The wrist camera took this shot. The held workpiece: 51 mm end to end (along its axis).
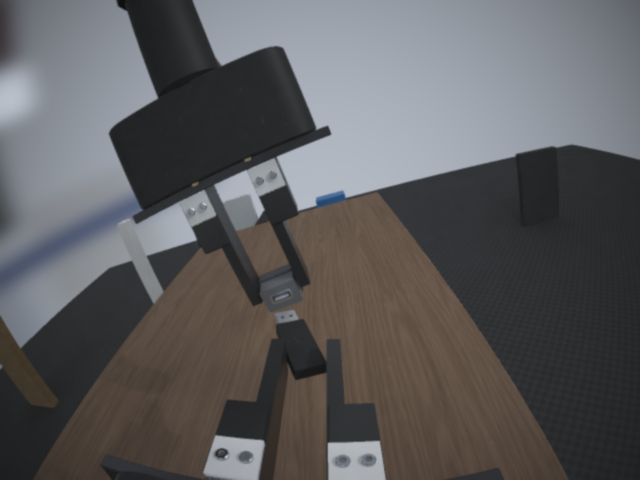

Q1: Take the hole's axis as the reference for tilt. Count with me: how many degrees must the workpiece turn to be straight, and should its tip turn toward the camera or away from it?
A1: 3 degrees, away from the camera.
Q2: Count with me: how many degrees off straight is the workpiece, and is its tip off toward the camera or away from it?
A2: 3 degrees, toward the camera.
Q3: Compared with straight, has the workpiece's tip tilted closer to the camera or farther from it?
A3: Closer to the camera.
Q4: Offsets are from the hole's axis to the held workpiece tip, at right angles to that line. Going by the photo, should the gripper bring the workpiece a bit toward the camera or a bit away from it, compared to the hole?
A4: A bit toward the camera, 5 mm.
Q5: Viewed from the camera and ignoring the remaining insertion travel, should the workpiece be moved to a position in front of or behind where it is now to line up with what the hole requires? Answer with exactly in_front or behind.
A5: in_front
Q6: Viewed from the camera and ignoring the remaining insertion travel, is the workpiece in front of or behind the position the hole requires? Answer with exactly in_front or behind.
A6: behind
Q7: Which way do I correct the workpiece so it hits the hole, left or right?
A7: left
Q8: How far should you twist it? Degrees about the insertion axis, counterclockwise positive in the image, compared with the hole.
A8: +21
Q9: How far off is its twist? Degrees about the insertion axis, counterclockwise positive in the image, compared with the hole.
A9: -21
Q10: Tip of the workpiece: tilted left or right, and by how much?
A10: Left by 13°
